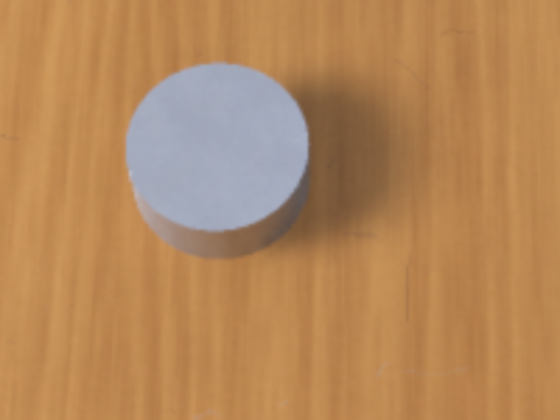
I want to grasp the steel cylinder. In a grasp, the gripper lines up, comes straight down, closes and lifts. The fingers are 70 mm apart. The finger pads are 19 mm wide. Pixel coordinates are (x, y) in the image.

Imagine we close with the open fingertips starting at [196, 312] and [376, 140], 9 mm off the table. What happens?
It slips out as the fingers close.
